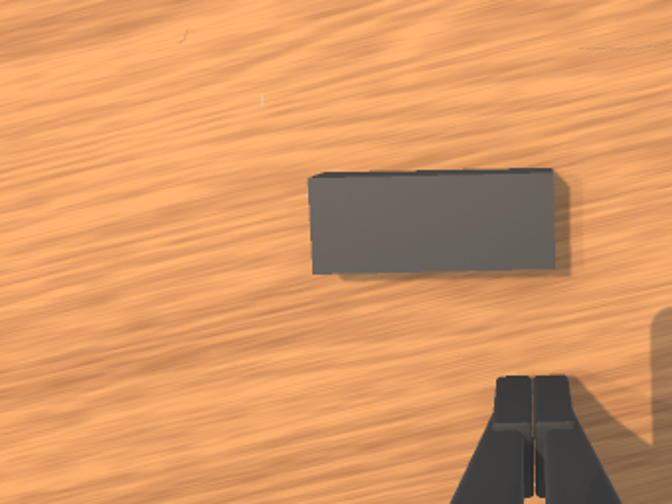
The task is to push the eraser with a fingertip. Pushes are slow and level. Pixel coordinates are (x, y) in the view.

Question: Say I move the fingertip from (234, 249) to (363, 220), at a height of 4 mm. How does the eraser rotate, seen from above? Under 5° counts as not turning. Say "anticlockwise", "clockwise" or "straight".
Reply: straight
